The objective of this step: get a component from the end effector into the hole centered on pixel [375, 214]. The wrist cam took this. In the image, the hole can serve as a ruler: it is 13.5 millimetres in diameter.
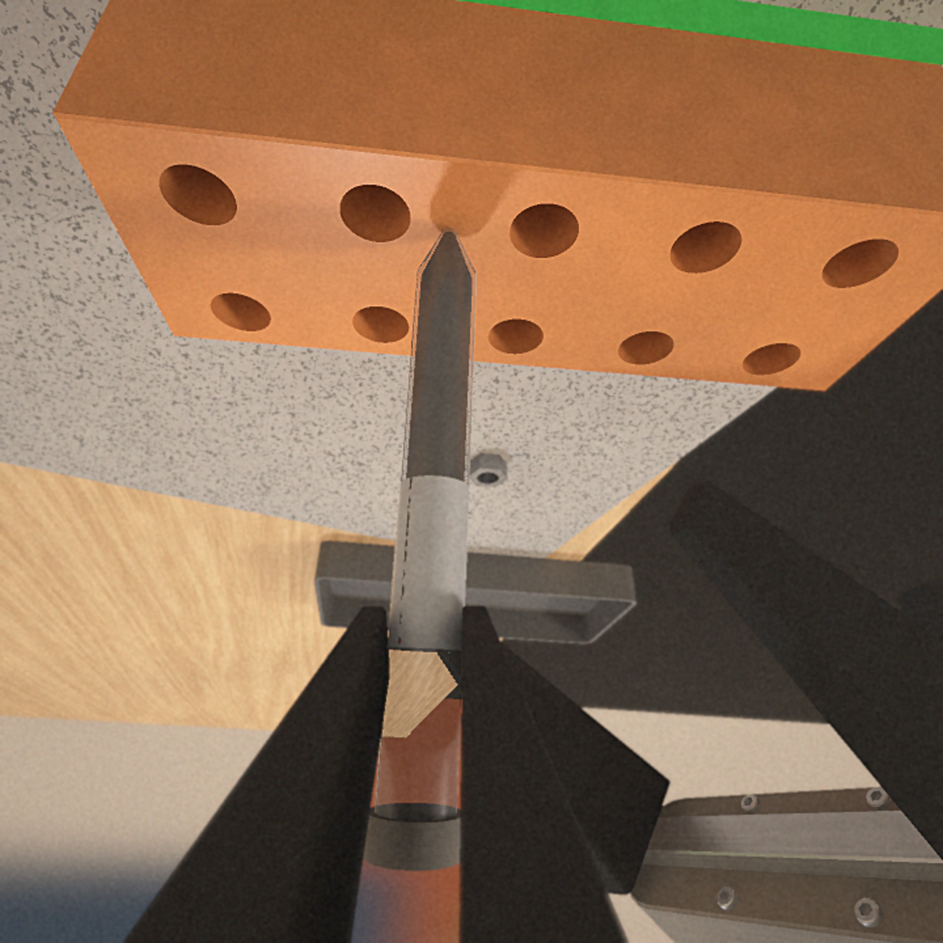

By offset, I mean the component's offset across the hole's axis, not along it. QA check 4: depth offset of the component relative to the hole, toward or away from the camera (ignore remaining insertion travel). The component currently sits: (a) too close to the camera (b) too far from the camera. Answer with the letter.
b

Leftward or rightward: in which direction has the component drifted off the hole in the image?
Rightward

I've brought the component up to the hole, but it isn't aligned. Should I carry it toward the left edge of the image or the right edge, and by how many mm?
The left edge, 14.5 mm

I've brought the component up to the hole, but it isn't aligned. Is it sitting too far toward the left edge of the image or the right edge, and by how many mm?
The right edge, 14.5 mm

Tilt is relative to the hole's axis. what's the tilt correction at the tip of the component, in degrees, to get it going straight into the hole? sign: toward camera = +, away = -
-6°

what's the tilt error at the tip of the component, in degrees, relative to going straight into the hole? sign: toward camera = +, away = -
+6°

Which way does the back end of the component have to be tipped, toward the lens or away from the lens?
Toward the lens
